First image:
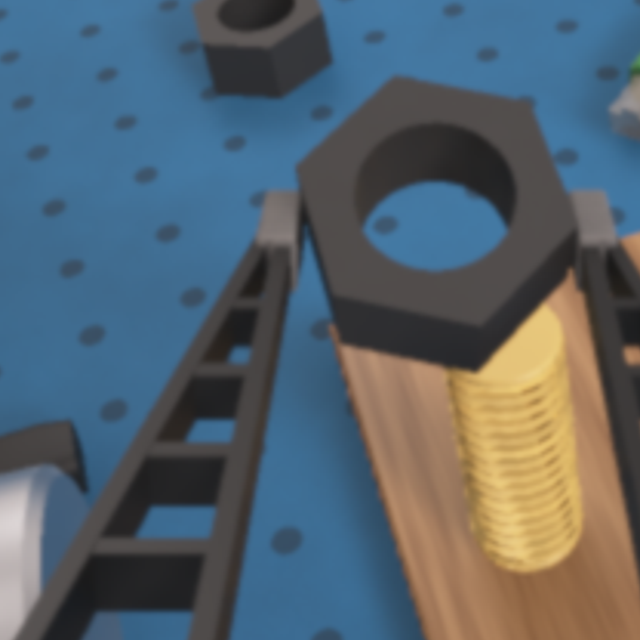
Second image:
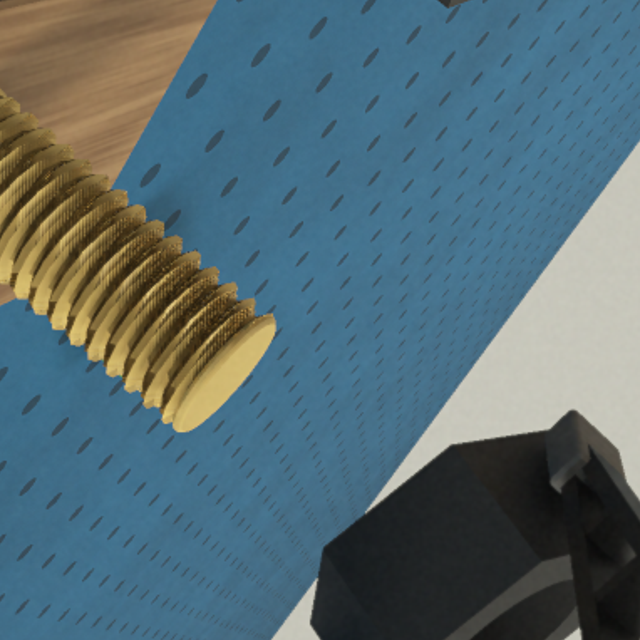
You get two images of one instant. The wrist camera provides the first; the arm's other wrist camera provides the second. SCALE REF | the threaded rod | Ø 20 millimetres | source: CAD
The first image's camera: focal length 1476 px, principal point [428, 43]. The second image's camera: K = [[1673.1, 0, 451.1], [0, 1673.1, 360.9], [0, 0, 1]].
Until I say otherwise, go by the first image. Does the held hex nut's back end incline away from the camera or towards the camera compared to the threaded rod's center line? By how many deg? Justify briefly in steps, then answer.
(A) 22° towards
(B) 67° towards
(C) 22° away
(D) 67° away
Leading end at [434, 250]
10 mm back along its center line: [435, 218]
If it were straight, that would be at [425, 196]
The difference has a component of 19.0 px towards the camera
At about 5.19 px/mm, that's 19.0 / 5.19 = 3.7 mm
Its back end leans asin(3.7 / 10) = 22° that way, so its leading end points away from the camera
Answer: A

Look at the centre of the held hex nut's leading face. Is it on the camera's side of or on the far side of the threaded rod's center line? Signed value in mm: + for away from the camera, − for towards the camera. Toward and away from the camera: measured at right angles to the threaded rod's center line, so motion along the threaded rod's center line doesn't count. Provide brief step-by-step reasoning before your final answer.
The first image: leading end at [434, 250], threaded rod at [500, 335]
The second image: leading end at [428, 525], threaded rod at [229, 378]
Let g be the gap along the axis, d the offset away from the first image's camera, and s the offset to the right in the first image
s ≈ -7.6 mm
In the first image it looks 12.4 mm out along the axis: 0.67 g + 0.74 d + 0.02 s = 12.4
In the second image it looks 29.2 mm out along the axis: 0.98 g + 0.17 d + 0.08 s = 29.2
Solving: g = 32.6 mm, d = -12.5 mm
Answer: -12.5

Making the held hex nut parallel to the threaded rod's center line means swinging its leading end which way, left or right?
Right
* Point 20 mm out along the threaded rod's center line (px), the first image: [487, 243]
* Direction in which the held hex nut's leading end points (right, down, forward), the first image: [0.00, 0.54, 0.84]
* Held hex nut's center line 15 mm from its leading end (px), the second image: [501, 624]
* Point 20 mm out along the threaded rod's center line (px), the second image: [347, 477]
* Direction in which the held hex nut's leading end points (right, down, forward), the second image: [-0.56, -0.72, 0.40]
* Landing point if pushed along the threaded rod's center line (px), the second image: [222, 351]
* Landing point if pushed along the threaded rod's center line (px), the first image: [461, 405]

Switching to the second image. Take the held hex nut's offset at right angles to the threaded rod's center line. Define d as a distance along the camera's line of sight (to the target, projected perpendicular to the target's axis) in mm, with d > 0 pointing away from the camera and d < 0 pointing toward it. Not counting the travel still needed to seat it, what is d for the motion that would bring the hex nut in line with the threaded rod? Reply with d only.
14.5
